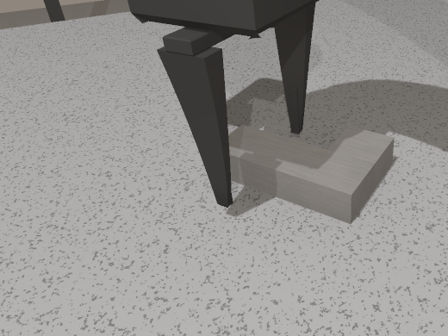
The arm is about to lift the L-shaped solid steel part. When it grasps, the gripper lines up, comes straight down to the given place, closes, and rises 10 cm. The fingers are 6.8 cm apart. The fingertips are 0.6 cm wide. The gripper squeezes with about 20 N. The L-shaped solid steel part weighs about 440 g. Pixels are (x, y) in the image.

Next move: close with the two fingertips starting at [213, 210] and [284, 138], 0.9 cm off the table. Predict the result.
It's held firmly, and lifts cleanly.
